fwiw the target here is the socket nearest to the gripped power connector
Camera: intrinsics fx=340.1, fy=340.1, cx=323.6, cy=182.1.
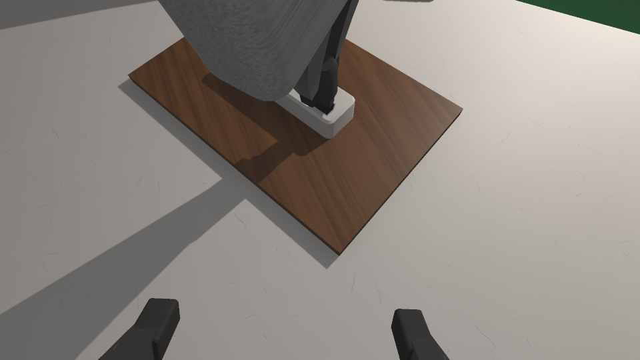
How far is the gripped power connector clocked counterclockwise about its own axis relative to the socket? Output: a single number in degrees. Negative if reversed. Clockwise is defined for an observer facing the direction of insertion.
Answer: 11
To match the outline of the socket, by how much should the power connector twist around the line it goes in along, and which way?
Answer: Clockwise, 11°.
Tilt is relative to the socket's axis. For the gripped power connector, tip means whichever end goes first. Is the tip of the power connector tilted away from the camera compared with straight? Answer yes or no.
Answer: yes
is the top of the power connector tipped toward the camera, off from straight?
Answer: yes
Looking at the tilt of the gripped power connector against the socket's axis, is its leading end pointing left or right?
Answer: right
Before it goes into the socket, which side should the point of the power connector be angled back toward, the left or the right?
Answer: It should be angled back toward the left.
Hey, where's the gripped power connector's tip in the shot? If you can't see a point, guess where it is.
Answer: (325, 98)
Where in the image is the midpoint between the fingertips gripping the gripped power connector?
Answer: (320, 82)
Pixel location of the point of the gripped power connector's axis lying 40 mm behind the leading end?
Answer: (323, 69)
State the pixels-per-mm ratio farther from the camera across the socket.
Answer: 1.1
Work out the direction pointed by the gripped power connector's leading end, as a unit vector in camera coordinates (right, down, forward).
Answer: [0.03, 0.17, 0.98]
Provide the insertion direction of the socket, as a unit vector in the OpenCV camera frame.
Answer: [0.00, 0.44, 0.90]
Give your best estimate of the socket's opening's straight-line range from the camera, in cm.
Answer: 24.8 cm
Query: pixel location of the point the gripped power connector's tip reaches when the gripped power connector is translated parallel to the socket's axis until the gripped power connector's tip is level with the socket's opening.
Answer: (325, 104)
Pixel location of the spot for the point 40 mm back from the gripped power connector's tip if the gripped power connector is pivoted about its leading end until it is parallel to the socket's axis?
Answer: (324, 52)
